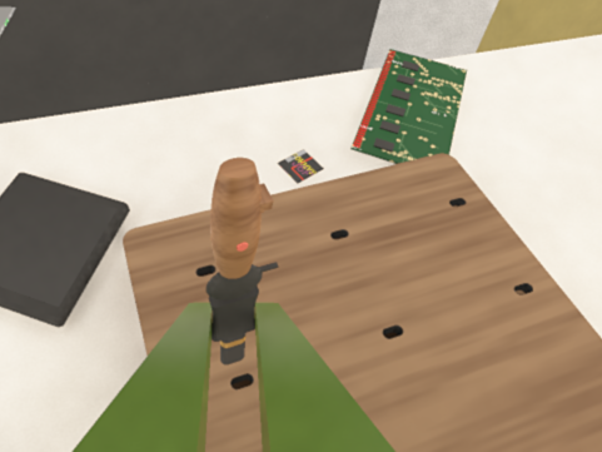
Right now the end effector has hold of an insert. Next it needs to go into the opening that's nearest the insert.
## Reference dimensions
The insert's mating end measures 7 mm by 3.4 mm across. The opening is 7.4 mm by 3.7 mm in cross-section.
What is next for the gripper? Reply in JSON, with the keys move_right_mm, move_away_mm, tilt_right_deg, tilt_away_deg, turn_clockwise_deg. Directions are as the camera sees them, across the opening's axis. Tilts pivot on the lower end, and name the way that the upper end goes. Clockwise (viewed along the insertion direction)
{"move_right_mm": 3.6, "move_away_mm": 1.9, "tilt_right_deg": 2, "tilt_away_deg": -5, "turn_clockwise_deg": 1}

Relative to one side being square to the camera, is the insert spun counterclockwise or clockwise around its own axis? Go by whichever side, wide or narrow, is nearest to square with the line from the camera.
Counterclockwise

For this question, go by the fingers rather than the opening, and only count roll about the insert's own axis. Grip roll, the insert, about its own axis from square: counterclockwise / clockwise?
Counterclockwise
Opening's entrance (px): (242, 381)
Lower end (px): (232, 357)
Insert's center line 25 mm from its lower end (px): (233, 309)
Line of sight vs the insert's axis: 27 degrees
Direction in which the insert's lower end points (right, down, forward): [-0.01, 0.75, 0.66]
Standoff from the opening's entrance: 22.4 mm
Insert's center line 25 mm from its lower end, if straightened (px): (235, 317)
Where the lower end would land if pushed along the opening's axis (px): (230, 386)
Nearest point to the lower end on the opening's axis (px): (245, 352)
